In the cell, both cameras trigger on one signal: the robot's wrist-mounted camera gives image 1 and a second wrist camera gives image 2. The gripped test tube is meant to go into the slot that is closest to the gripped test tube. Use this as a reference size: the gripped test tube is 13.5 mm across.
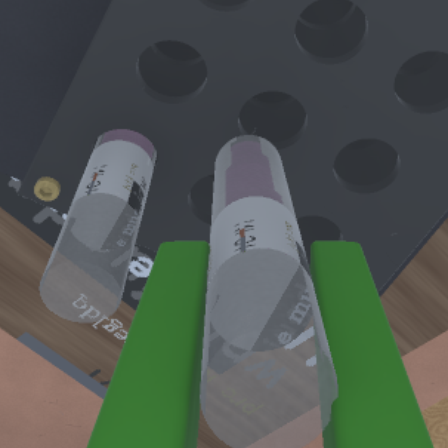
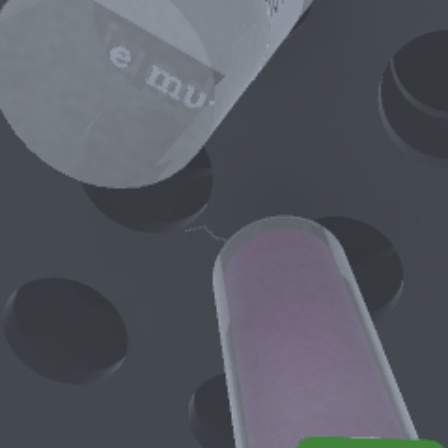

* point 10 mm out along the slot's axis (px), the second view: x=327, y=319
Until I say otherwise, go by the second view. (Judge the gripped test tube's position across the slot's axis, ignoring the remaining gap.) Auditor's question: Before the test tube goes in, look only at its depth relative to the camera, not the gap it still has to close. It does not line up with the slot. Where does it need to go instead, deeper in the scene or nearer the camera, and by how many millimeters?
Deeper in the scene, 3 mm
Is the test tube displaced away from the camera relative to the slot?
No
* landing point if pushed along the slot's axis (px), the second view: x=295, y=233
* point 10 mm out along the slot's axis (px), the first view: x=273, y=147
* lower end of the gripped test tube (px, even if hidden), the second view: x=280, y=271
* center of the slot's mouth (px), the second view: x=339, y=275
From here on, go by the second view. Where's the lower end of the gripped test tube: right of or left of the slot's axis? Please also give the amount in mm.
left, 6 mm
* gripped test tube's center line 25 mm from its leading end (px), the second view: x=320, y=423
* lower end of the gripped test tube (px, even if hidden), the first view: x=248, y=166
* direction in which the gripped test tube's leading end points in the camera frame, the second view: [-0.27, -0.49, 0.83]
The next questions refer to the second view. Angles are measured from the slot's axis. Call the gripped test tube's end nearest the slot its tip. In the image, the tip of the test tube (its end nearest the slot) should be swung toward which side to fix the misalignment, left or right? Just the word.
right
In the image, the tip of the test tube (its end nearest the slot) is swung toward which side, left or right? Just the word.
left
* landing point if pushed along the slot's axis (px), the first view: x=249, y=140
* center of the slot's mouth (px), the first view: x=272, y=121
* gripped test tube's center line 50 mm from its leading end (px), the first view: x=259, y=289
